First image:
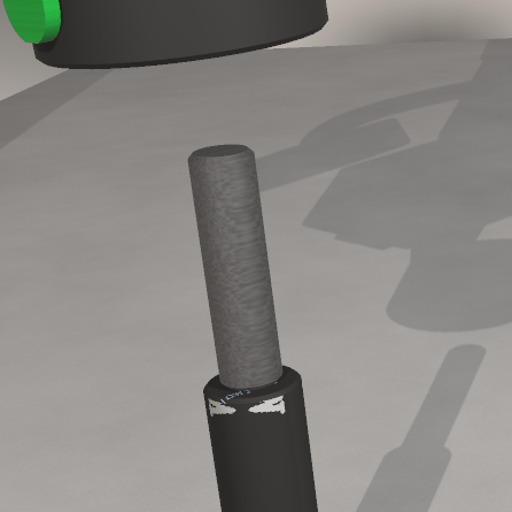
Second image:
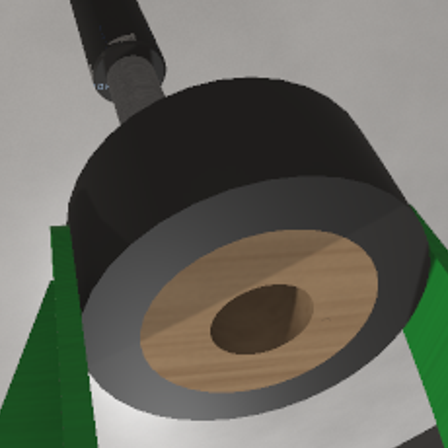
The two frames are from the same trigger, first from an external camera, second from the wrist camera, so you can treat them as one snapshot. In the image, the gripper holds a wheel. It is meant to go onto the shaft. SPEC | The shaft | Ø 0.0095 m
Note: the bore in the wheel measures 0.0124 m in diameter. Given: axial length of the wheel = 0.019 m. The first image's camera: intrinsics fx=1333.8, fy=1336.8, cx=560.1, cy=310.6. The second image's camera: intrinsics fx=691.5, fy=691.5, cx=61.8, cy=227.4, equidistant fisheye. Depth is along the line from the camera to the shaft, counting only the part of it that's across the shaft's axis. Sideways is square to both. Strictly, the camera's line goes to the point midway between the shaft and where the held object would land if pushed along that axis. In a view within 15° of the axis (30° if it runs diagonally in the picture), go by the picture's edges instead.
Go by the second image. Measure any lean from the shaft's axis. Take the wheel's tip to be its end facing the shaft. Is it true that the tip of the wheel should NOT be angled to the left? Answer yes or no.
no
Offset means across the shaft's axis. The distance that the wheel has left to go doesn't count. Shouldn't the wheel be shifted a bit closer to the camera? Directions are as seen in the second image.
No
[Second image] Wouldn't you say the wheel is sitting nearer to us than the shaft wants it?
Yes
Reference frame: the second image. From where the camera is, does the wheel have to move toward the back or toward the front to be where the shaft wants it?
back
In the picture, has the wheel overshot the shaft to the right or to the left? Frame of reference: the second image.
It has overshot to the right.
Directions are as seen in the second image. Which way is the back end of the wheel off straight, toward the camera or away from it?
Toward the camera, by 2°.
